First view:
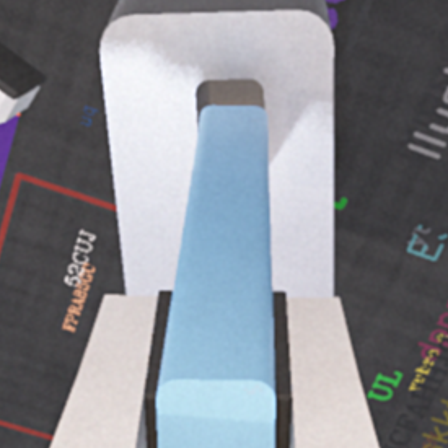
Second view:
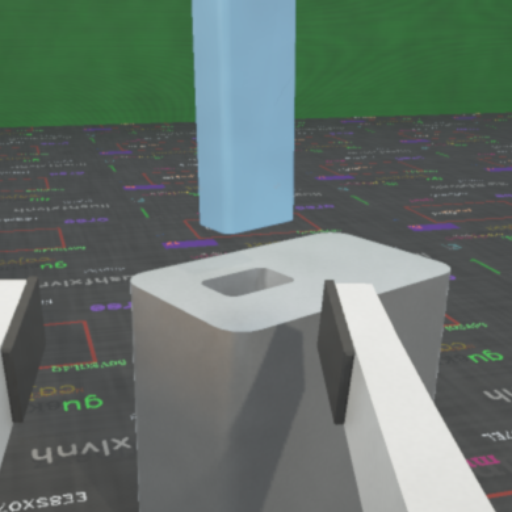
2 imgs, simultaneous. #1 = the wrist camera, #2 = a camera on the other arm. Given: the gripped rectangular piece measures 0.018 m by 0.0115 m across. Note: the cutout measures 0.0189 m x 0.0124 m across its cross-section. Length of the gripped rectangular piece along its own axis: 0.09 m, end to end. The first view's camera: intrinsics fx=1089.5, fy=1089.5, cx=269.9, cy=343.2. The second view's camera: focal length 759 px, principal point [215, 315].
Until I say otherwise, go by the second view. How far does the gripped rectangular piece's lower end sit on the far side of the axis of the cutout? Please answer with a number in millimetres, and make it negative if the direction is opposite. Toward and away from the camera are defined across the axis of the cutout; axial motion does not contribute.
1
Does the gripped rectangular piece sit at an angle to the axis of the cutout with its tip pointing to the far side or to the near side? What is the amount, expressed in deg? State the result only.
1.2° to the far side
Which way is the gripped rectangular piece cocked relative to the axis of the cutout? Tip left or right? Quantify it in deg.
1.9° right
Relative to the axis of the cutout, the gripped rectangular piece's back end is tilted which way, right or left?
Left
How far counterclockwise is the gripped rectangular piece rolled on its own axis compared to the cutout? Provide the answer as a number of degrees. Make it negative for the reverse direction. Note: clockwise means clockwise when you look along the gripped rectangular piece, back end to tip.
-2.7
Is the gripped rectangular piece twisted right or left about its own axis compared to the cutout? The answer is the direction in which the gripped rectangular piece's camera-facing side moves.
Left
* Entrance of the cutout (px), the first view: [231, 130]
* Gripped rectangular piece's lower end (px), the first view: [233, 157]
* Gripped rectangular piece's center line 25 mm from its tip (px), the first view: [230, 212]
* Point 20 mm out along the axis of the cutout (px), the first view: [228, 172]
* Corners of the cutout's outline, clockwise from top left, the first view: [193, 80], [263, 78], [266, 177], [200, 179]
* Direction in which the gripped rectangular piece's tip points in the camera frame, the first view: [-0.01, -0.49, 0.87]
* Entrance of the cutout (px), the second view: [247, 281]
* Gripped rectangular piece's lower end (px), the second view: [246, 221]
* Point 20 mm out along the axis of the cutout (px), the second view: [249, 190]
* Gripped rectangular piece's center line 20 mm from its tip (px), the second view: [245, 125]
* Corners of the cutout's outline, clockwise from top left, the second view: [195, 282], [262, 266], [299, 280], [231, 298]
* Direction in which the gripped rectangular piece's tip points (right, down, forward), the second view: [0.03, 0.92, 0.39]
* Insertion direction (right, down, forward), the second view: [-0.01, 0.93, 0.37]
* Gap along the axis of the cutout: 13 mm
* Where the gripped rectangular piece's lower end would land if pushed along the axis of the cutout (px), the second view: [245, 280]
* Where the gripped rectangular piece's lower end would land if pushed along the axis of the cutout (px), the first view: [235, 130]
